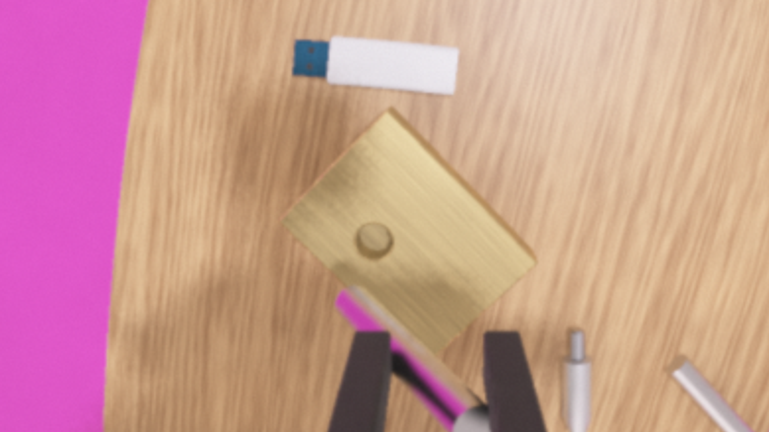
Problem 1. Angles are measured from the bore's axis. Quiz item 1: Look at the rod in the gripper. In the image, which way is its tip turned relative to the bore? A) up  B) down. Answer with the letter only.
A

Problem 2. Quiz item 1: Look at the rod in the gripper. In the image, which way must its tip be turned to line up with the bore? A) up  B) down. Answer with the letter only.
B

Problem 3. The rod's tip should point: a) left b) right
b

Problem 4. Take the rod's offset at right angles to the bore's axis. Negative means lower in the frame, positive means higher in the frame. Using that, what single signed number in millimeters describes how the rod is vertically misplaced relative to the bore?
-1.4 mm

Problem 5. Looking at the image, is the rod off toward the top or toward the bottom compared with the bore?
It's off toward the bottom of the image.

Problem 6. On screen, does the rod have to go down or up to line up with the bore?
Up
